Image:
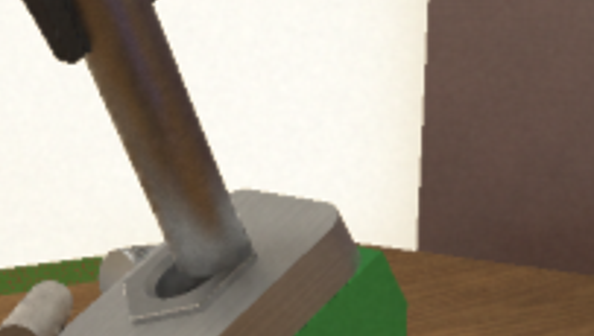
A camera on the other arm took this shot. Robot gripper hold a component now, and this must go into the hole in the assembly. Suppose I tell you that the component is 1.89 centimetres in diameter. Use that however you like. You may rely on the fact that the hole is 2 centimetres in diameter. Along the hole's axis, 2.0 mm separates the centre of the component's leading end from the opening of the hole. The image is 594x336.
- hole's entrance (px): (186, 268)
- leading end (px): (211, 250)
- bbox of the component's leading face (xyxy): [175, 226, 246, 276]
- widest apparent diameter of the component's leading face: 75 px
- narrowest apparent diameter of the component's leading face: 45 px
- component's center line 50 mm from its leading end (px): (142, 89)
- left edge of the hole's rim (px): (152, 288)
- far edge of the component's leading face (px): (200, 231)
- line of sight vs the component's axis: 53°
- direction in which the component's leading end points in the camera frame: [0.27, 0.77, 0.58]
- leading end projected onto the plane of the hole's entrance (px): (214, 256)
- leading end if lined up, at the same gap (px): (183, 261)
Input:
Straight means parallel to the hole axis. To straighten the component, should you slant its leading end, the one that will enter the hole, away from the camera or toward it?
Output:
toward
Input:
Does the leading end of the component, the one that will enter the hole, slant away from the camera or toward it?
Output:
away
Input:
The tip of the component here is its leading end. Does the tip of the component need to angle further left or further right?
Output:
Further right
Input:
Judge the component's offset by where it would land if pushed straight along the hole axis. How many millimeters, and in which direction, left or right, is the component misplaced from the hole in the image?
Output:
7.5 mm, right
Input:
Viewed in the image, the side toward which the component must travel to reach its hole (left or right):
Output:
Left
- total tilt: 11°
